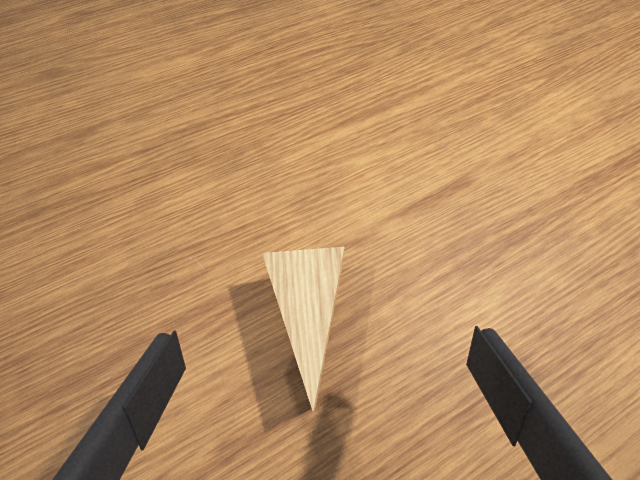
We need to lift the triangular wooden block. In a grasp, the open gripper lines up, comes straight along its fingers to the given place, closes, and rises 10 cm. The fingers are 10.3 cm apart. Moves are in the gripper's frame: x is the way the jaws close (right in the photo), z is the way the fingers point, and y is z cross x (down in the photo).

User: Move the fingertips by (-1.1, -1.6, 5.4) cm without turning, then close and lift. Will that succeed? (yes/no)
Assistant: no

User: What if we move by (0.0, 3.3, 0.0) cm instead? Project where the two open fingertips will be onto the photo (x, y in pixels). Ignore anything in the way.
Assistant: (198, 413) and (455, 410)

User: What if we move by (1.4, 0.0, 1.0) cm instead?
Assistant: (227, 330) and (493, 326)

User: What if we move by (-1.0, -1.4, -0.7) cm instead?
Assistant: (130, 332) and (455, 327)

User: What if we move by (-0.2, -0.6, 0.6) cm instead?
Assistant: (179, 323) and (458, 319)
